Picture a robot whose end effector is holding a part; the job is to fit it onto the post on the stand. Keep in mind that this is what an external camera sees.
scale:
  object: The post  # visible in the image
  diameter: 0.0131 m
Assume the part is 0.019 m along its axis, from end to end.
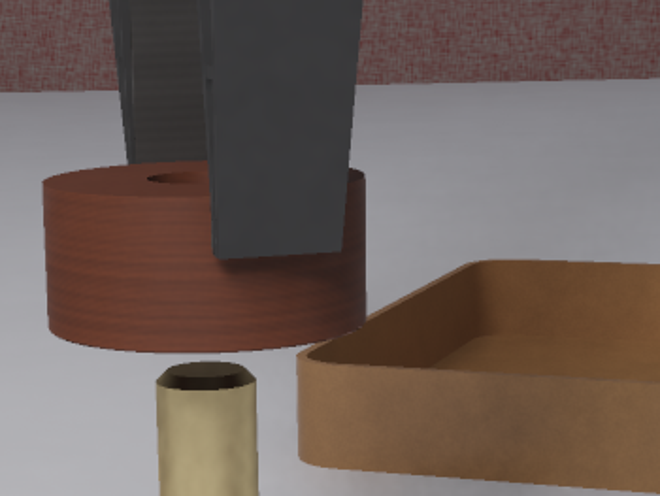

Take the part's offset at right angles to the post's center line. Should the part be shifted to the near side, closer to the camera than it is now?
No
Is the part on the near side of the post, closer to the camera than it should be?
Yes
